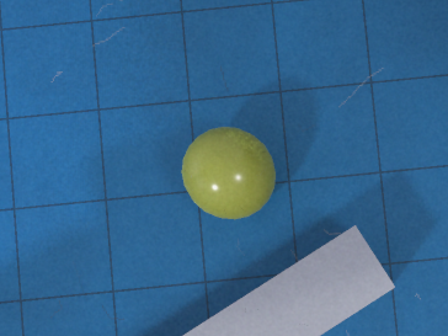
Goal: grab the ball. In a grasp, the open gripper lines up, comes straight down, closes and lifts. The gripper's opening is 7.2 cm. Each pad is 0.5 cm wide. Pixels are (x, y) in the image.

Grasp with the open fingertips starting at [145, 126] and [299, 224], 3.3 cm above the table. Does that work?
No
